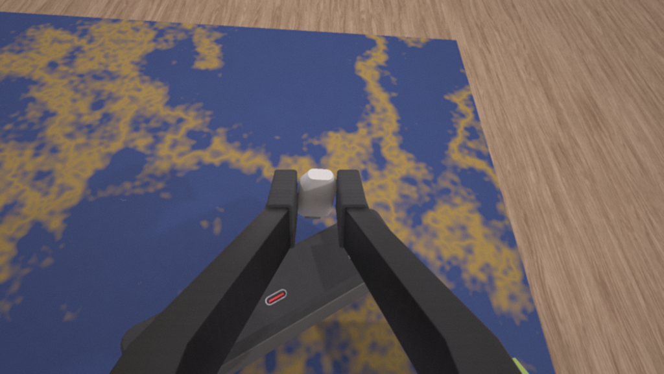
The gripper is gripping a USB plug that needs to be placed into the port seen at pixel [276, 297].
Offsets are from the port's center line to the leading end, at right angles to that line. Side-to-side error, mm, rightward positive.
18.3 mm
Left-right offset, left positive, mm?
-18.3 mm
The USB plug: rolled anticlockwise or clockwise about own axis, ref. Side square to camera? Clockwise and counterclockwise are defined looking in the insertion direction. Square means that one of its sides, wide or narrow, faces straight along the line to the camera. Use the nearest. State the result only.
anticlockwise
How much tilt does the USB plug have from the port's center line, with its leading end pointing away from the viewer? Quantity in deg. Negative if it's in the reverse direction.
-2
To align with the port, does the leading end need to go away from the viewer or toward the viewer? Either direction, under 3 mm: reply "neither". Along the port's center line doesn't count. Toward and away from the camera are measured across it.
toward
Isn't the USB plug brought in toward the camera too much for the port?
No
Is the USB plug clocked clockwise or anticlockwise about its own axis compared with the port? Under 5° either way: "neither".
clockwise
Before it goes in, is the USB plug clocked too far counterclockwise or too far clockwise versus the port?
clockwise
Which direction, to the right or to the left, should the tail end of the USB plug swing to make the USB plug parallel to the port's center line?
left
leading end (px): (312, 216)
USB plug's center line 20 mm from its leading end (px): (316, 193)
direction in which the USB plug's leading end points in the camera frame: [-0.13, 0.55, 0.82]
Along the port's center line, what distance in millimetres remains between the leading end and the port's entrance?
Unclear from nearly end-on: roughly 0 to 12 mm. A look from the side would settle it.
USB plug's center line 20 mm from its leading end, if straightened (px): (312, 195)
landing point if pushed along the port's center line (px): (311, 223)
